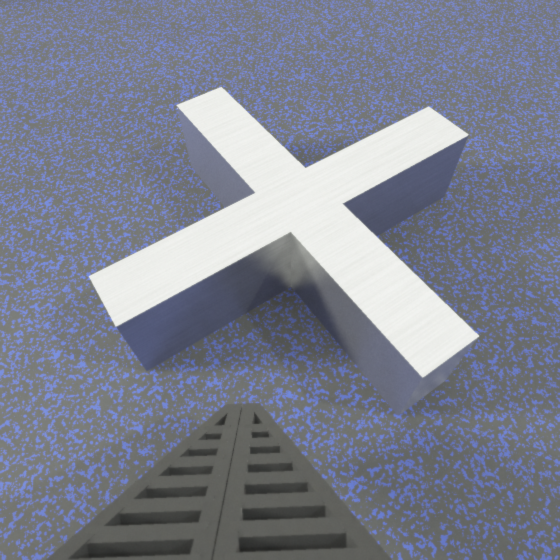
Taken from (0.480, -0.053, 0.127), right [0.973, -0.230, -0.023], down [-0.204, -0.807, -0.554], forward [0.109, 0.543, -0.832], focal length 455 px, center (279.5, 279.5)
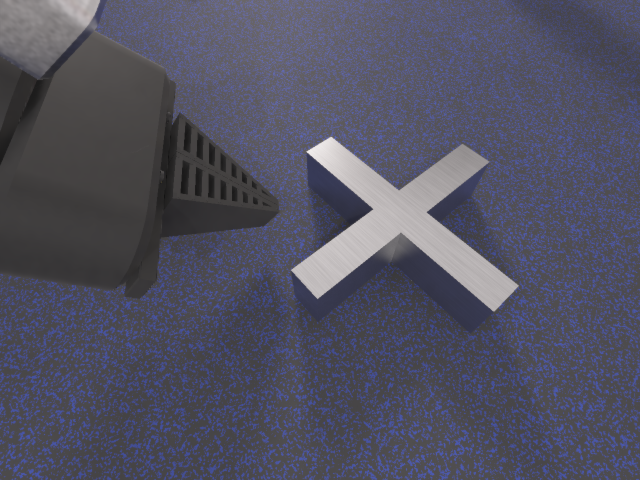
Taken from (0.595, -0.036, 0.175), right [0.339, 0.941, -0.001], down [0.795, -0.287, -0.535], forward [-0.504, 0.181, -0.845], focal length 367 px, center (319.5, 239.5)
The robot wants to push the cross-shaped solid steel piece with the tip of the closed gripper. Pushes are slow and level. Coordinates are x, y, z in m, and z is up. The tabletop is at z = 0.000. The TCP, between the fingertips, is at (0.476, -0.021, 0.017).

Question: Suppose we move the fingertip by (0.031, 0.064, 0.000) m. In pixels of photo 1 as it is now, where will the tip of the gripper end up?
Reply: (302, 210)

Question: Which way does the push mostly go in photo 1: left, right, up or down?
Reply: up

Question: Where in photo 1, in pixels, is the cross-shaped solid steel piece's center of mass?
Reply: (297, 229)

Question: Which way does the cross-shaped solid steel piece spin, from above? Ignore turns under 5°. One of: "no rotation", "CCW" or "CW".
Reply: no rotation
